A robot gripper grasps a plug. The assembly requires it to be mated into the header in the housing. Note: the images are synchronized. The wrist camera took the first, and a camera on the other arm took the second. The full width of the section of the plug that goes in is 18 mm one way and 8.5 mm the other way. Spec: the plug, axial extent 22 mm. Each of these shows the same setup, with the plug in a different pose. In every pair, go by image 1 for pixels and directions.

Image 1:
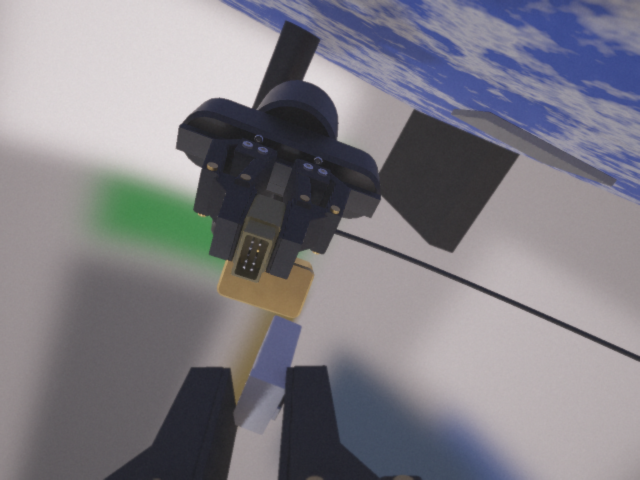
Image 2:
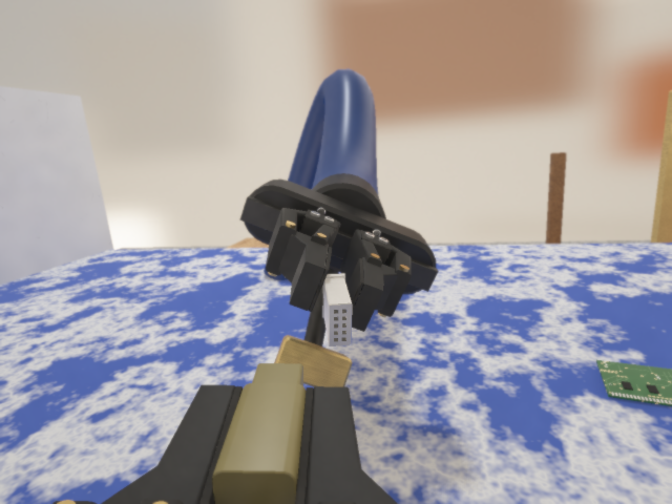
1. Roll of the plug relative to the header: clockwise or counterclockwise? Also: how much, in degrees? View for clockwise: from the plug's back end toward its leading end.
1 degree clockwise
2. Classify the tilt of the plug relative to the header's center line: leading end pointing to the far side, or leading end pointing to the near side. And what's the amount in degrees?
3 degrees to the near side
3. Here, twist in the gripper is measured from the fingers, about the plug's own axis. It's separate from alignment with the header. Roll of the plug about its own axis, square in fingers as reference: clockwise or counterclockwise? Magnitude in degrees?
21 degrees clockwise

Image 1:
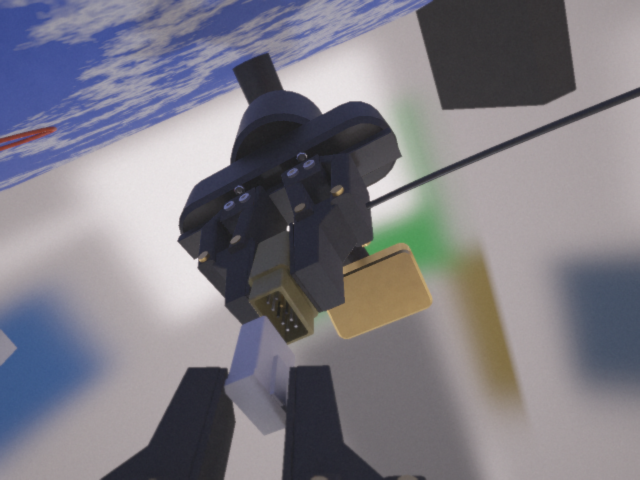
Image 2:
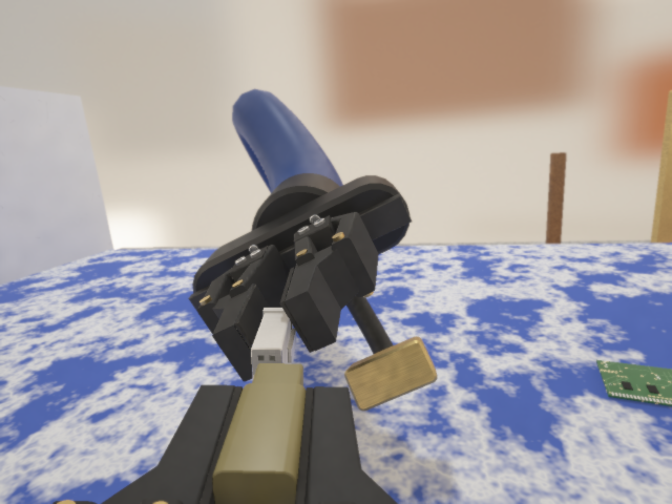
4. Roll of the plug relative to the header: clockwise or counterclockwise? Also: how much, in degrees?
0 degrees
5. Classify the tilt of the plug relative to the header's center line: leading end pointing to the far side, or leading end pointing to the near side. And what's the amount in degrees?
0 degrees
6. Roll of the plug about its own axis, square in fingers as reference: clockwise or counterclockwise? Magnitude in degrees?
27 degrees counterclockwise

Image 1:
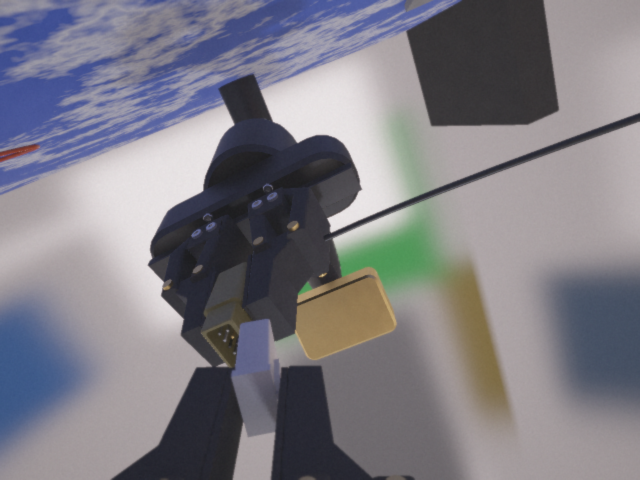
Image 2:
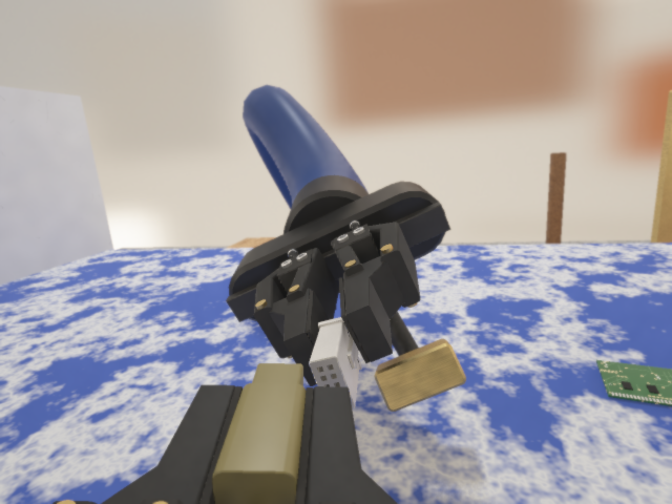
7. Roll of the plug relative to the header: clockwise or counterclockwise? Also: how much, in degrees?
19 degrees clockwise
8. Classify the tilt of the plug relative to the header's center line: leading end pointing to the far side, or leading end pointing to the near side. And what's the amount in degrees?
5 degrees to the far side
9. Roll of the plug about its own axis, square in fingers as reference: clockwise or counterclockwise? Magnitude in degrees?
7 degrees counterclockwise

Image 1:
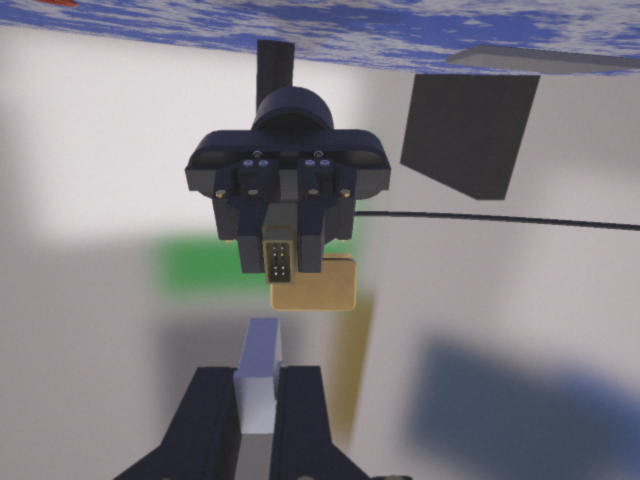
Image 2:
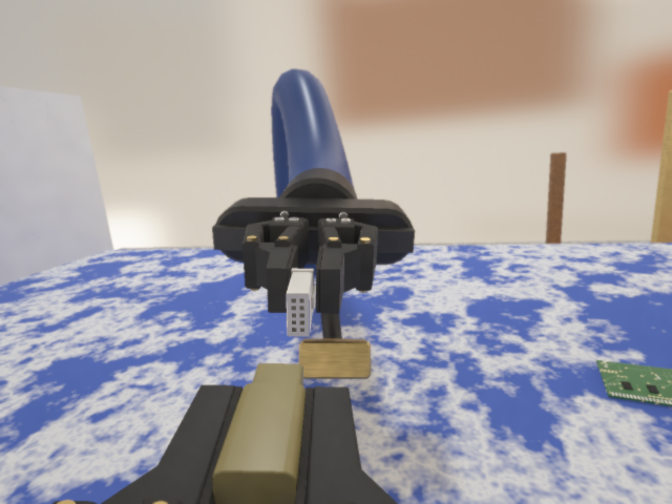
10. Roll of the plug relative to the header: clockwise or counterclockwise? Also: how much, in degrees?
0 degrees
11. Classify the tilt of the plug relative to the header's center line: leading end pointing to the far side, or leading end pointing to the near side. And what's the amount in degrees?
0 degrees
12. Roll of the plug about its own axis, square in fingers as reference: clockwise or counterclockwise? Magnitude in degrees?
0 degrees

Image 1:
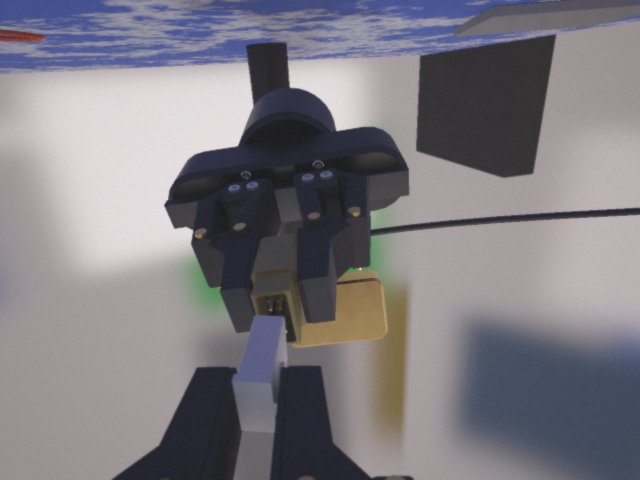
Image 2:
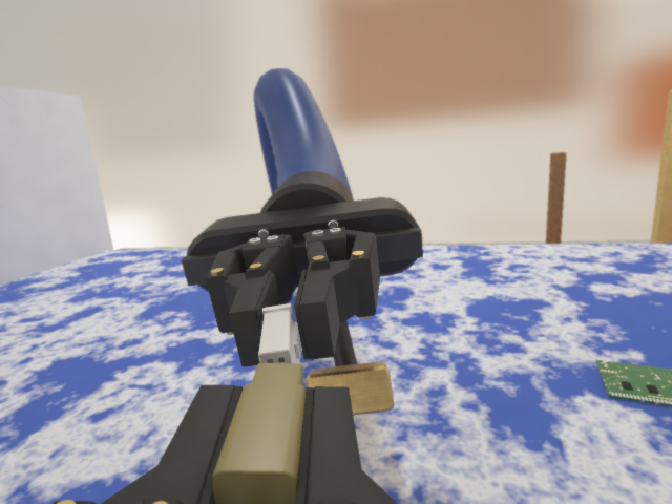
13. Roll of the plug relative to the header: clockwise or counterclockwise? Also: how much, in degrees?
8 degrees clockwise
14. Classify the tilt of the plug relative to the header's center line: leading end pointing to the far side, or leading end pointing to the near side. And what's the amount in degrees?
6 degrees to the near side
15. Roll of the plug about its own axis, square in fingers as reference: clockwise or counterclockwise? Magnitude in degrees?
0 degrees
